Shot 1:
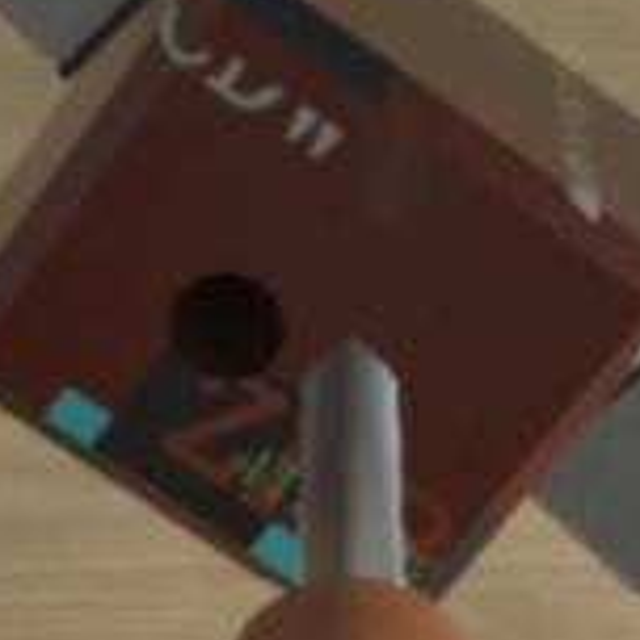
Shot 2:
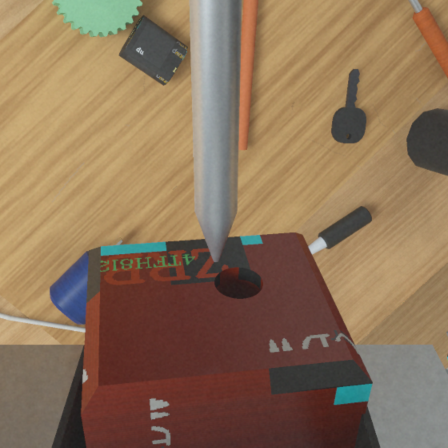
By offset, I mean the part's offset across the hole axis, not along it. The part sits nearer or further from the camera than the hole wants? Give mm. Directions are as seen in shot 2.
Nearer, 7.3 mm.
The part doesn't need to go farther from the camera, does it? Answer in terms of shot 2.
Yes, it does.
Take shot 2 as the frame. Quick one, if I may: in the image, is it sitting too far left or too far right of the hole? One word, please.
left
